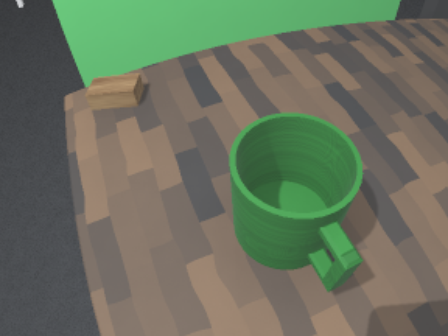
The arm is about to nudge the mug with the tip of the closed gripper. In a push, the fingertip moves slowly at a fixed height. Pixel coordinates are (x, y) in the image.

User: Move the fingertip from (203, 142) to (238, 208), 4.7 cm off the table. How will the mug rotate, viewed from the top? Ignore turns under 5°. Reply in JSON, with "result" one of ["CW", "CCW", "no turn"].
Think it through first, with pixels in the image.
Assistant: In the image, it goes mostly down.
The center of mass is at (293, 206). Projected to the push's height, it's at (296, 195).
The push's line passes left of the center of mass.
Pushing down, left of the center of mass, turns it counterclockwise.
Answer: {"result": "CCW"}
